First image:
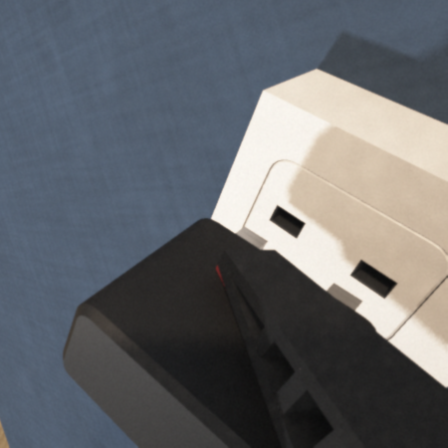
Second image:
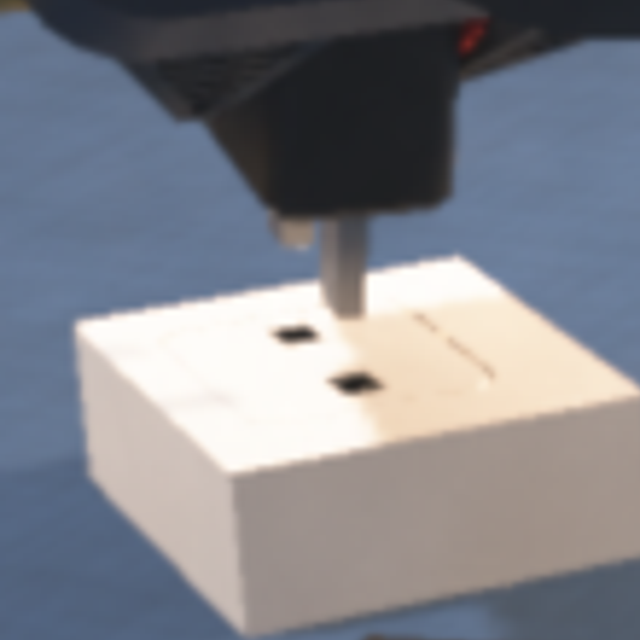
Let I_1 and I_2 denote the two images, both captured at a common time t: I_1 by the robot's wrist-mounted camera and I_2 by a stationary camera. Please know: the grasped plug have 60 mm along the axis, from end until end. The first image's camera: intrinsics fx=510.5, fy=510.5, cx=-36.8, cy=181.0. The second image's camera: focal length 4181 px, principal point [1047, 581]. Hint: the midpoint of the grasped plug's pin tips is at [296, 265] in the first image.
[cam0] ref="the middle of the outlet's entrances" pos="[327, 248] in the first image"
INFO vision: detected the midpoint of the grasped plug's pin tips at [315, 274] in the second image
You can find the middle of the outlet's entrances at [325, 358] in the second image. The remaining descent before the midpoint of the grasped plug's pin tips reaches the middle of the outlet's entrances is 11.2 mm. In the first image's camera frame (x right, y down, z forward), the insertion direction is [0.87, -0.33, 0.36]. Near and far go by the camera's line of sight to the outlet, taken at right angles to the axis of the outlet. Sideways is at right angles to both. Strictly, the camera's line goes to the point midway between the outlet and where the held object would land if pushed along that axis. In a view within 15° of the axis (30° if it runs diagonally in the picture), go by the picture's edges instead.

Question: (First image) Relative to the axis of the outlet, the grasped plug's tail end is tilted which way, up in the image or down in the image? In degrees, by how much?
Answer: 7 degrees down
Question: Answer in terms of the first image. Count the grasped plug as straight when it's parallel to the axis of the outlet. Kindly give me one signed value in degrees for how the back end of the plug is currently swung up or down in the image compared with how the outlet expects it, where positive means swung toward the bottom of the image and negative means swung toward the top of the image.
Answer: +7°
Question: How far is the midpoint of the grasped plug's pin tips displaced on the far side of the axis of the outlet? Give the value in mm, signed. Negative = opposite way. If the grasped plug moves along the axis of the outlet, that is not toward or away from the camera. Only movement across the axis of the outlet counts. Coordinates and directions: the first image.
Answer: 0
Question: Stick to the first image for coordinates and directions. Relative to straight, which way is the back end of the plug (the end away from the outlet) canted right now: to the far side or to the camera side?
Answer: Camera side
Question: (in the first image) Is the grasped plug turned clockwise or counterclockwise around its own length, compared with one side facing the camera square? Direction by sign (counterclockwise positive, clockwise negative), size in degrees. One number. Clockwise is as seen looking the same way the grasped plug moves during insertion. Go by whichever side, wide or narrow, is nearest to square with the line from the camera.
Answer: +8
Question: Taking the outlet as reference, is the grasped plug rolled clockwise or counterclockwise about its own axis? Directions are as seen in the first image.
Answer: Clockwise
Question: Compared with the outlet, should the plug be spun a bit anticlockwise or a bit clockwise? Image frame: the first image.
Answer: anticlockwise
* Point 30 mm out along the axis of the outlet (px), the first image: [245, 298]
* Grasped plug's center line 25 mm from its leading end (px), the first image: [242, 317]
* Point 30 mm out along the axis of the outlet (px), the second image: [305, 130]
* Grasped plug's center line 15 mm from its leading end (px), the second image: [318, 164]
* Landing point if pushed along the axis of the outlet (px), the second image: [323, 358]
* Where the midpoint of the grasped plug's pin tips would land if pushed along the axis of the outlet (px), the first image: [325, 248]
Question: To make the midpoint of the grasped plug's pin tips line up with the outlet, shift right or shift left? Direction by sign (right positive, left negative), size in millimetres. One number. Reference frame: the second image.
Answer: 0
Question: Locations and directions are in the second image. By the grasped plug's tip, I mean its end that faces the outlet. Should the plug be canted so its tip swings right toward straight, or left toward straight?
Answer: Right
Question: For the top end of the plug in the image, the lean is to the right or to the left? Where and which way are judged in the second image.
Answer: right
